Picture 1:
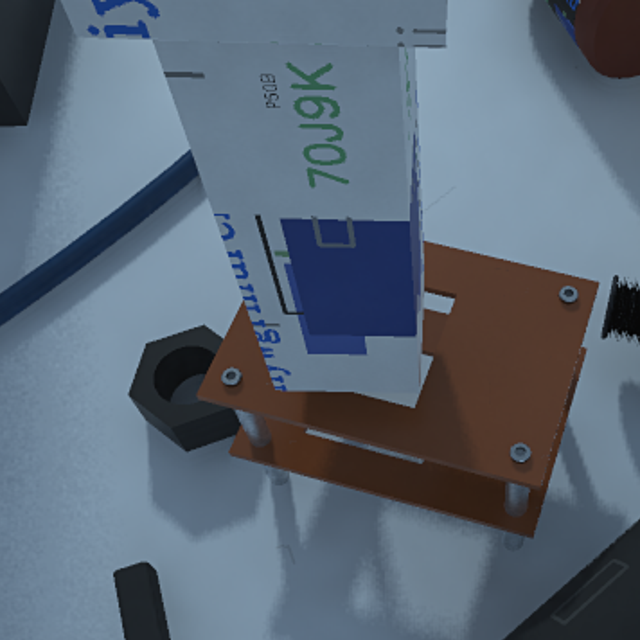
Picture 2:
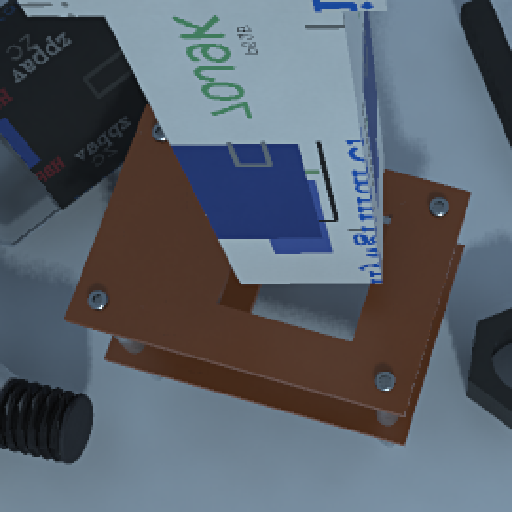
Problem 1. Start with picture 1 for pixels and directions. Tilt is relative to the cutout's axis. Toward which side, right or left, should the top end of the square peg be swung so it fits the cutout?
left
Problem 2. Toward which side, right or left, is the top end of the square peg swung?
right
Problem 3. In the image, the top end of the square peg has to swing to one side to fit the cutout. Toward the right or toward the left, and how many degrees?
Toward the left, 2°
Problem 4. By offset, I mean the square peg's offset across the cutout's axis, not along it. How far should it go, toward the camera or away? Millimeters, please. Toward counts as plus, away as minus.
-4.2 mm
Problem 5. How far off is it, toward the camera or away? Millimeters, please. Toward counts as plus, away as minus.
+4.2 mm
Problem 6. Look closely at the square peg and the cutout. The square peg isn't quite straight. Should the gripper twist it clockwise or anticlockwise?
clockwise
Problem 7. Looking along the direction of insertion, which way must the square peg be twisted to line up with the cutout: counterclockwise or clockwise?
clockwise
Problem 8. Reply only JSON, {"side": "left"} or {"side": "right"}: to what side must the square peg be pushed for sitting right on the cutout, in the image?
{"side": "right"}
